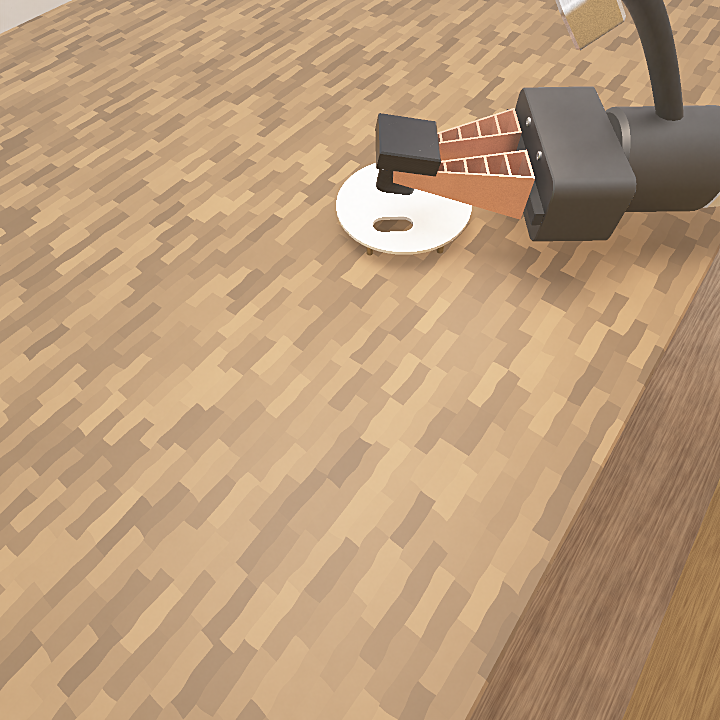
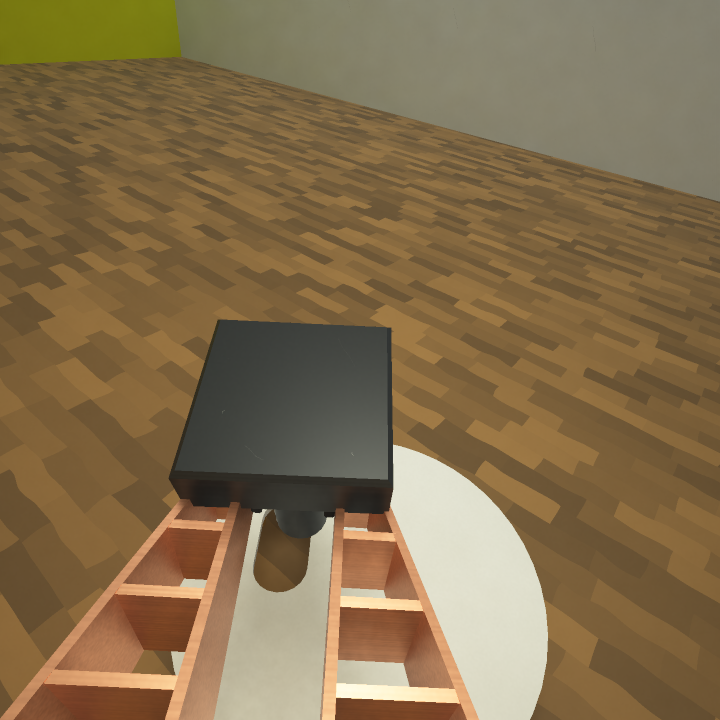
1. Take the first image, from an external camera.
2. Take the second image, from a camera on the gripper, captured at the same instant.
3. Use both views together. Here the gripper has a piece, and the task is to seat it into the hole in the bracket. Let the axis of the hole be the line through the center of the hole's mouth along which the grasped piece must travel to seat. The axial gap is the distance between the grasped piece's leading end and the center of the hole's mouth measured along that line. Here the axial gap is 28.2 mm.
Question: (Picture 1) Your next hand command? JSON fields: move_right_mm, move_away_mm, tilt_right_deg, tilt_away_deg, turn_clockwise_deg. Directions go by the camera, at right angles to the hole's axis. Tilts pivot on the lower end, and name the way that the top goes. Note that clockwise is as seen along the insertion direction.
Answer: {"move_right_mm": -0.5, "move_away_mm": -5.9, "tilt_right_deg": -11, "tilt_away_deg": 2, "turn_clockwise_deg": 0}
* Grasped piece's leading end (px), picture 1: (394, 187)
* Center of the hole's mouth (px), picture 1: (392, 224)
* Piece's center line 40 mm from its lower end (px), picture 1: (409, 136)
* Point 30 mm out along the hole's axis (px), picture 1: (393, 190)
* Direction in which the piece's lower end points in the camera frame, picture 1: [-0.16, 0.48, 0.86]
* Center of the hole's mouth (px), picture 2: (284, 542)
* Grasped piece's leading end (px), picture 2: (305, 486)
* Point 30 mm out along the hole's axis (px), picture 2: (282, 477)
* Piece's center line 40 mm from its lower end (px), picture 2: (294, 392)
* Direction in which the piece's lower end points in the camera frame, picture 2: [-0.04, 0.64, 0.76]
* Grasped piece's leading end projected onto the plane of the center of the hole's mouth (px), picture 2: (303, 546)
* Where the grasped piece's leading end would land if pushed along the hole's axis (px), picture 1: (393, 218)
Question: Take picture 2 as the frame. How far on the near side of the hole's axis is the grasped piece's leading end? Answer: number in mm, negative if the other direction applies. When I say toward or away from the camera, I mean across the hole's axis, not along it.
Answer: 2
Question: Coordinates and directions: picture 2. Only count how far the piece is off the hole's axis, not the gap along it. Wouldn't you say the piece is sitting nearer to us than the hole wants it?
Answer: Yes
